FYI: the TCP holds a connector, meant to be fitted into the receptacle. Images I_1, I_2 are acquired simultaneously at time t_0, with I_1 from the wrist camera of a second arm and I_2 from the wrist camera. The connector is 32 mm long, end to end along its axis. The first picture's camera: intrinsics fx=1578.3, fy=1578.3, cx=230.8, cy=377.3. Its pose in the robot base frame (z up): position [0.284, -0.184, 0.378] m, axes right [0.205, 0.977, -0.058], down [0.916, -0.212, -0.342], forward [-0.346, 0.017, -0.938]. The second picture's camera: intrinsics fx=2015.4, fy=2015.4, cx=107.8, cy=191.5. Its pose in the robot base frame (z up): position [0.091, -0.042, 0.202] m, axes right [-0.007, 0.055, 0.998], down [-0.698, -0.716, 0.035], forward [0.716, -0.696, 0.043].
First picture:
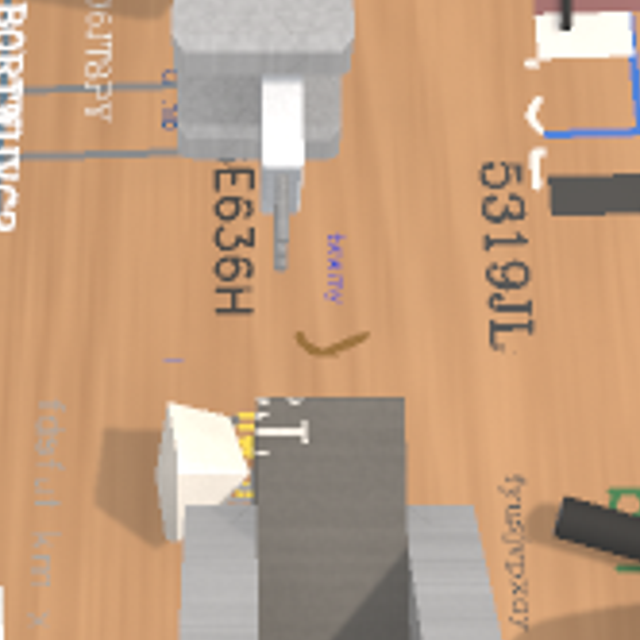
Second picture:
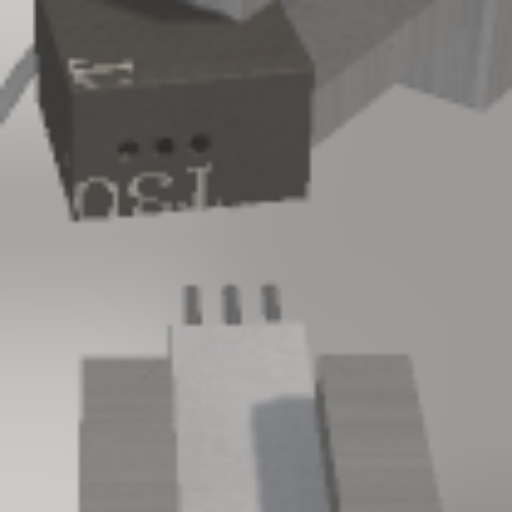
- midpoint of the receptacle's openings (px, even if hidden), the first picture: (323,420)
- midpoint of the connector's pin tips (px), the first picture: (281,255)
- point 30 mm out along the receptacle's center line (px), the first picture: (320,156)
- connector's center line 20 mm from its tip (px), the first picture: (280,95)
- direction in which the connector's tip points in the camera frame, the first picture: [0.00, 0.93, -0.36]
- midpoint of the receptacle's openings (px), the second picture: (164,148)
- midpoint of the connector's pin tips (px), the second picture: (230,290)
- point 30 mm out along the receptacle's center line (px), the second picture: (234,332)
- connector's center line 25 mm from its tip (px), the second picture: (246,472)
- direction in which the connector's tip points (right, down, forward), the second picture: [0.00, -0.53, 0.85]
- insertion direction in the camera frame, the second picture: [-0.17, -0.53, 0.83]
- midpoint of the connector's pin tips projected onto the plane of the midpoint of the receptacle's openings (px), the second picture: (189,185)
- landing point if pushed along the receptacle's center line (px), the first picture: (282,416)
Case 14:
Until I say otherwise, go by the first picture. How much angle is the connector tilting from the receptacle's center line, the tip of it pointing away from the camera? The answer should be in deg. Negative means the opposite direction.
-10
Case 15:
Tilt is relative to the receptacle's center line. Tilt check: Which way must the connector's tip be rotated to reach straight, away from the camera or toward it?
The tip must be rotated 10° away from the camera.
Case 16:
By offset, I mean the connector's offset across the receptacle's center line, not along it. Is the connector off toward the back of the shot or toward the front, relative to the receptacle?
Toward the front
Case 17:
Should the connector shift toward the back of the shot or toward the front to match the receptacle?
Toward the back
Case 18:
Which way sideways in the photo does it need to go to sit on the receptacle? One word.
right
